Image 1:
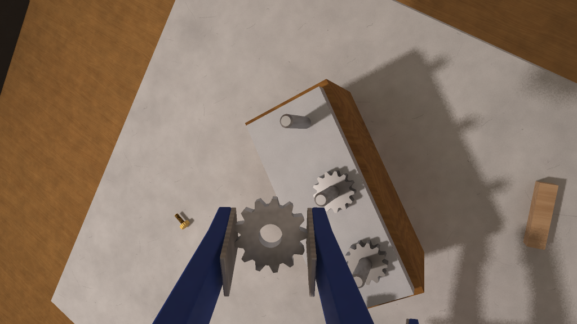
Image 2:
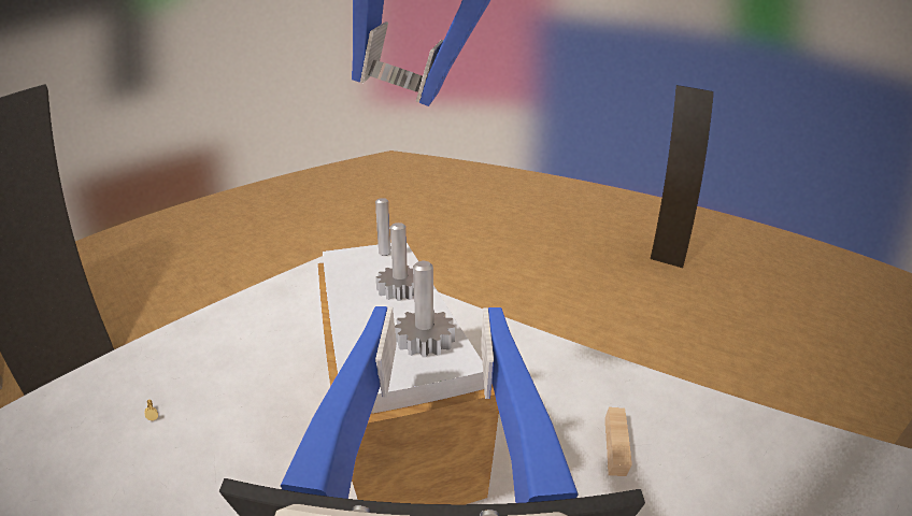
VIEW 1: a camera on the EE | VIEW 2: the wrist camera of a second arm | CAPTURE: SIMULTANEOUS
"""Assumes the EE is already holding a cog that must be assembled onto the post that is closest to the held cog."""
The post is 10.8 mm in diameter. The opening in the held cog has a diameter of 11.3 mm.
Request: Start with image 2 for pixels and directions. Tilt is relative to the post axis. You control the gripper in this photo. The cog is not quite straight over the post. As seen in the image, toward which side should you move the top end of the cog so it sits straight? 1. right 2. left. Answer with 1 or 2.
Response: 2
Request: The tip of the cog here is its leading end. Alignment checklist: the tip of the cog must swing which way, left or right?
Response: right
